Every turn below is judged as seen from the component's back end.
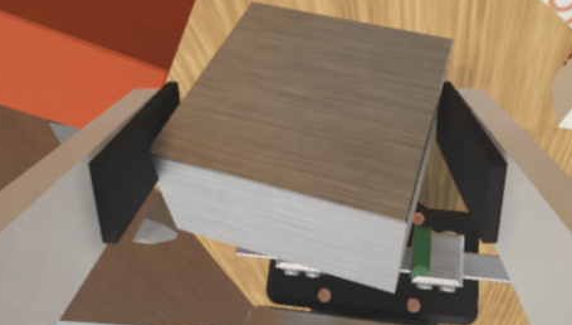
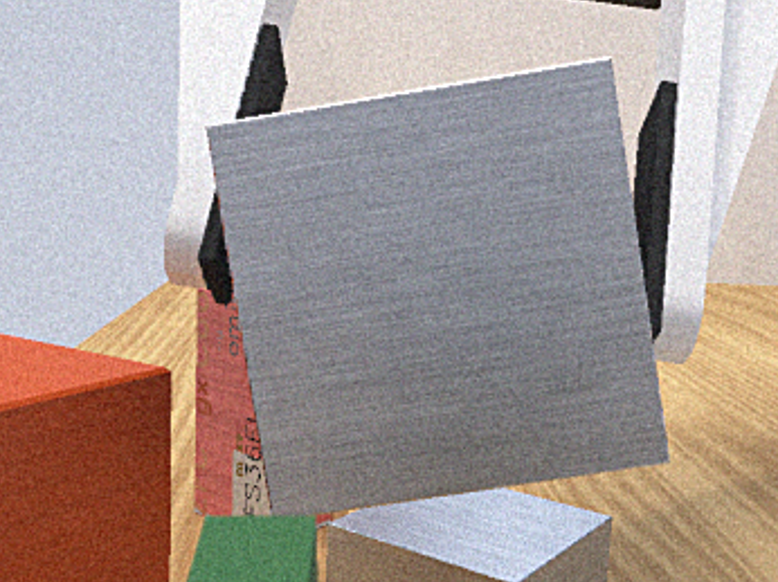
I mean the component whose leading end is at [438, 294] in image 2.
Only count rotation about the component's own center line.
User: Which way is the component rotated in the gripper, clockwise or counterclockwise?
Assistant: Clockwise
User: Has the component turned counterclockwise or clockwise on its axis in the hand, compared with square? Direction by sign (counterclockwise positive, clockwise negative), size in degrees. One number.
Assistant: -18
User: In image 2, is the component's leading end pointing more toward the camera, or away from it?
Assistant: Toward
